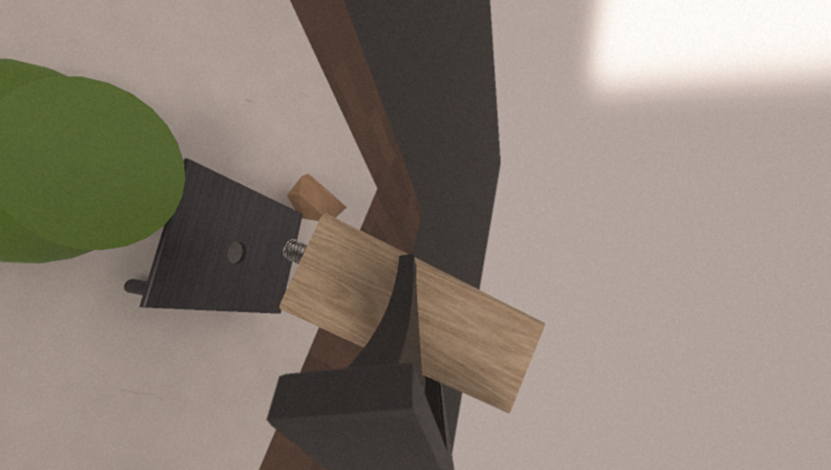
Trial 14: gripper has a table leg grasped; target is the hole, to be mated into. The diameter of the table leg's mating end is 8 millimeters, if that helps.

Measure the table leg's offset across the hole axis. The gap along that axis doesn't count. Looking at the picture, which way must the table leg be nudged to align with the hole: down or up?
Down
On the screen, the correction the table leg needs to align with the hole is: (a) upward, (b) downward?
(b) downward
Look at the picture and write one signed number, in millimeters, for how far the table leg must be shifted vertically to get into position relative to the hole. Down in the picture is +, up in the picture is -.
+4.0 mm
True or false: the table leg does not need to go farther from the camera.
False
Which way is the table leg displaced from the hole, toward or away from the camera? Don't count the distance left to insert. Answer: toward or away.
toward
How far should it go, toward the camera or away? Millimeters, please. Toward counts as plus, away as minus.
-2.9 mm
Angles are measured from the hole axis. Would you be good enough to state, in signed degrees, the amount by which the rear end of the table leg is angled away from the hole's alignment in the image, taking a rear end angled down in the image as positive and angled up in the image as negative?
+17°
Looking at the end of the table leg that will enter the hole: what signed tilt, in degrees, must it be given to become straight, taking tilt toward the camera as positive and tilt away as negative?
-4°
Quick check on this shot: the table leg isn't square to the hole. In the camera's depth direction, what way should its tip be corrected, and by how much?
Away from the camera, 4°
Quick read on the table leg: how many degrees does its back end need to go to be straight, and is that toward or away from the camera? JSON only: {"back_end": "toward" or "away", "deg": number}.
{"back_end": "toward", "deg": 4}
